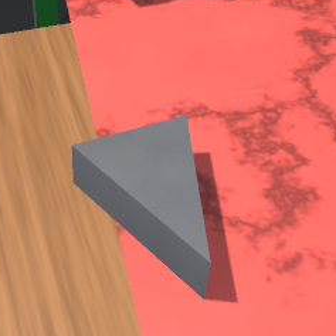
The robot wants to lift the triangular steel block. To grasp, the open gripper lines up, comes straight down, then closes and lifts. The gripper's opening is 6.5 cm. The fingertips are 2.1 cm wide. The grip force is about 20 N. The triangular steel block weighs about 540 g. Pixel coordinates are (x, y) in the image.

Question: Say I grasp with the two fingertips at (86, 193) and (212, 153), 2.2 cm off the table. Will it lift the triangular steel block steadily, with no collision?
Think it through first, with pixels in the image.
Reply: Way in: clear.
The fingers overlap it by 0.4 cm from their tips.
Width at the pads: 4.8 cm
Once gripped, the pads press on it about 20° from head-on.
Weight: about 540 g
Center of mass: (152, 188), 0.2 cm horizontally from the middle of where it's gripped
The pads can hold that.
Answer: Yes
